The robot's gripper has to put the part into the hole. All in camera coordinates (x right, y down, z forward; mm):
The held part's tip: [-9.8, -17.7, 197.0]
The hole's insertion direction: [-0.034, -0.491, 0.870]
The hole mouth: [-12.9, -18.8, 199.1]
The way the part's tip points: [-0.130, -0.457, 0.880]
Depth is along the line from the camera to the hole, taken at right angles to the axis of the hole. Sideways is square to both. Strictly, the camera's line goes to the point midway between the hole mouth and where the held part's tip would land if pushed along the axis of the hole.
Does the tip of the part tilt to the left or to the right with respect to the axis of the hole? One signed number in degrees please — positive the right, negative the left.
-5
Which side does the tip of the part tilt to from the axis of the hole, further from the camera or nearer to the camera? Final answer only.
Further
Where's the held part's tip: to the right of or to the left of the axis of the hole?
Right
